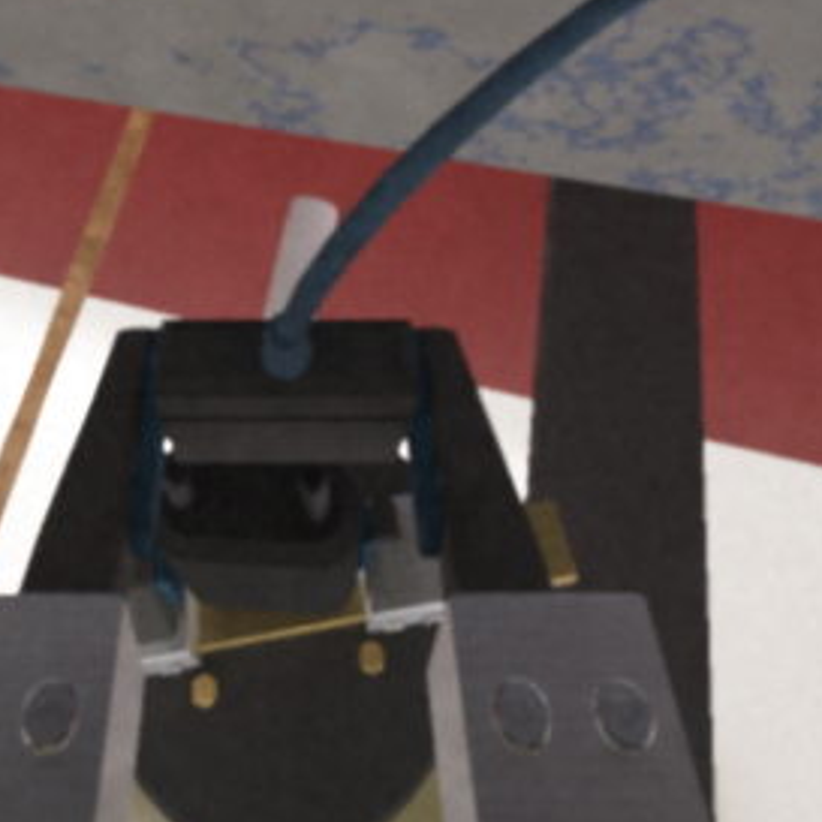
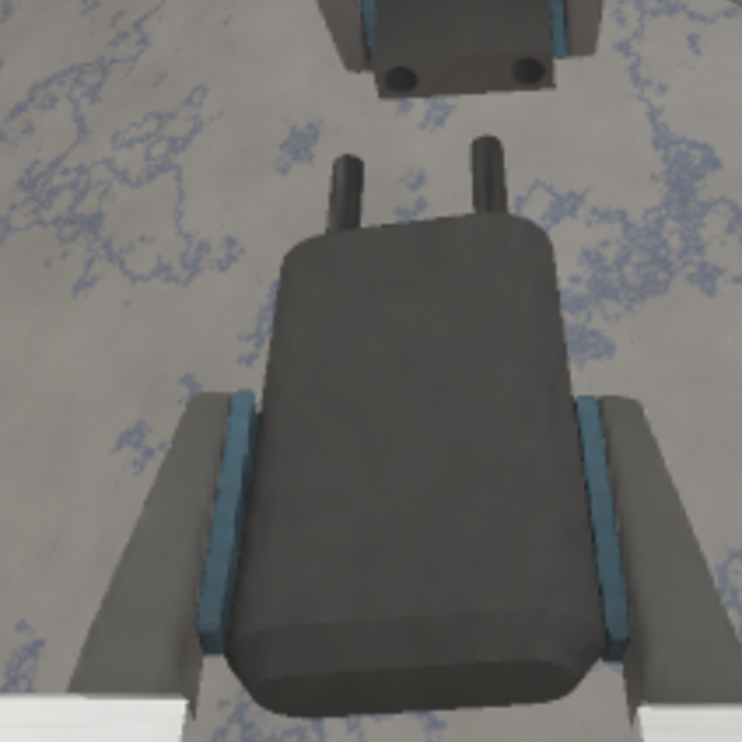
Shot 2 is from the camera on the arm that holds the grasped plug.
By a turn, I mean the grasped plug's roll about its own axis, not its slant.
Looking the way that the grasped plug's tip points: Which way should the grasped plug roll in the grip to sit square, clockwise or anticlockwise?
clockwise
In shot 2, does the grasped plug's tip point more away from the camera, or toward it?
away
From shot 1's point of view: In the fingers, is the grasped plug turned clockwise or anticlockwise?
clockwise
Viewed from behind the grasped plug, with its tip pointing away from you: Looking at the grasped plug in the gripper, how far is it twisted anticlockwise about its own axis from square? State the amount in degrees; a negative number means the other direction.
+12
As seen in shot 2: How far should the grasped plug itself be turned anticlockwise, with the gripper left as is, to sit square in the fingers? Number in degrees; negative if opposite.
-12
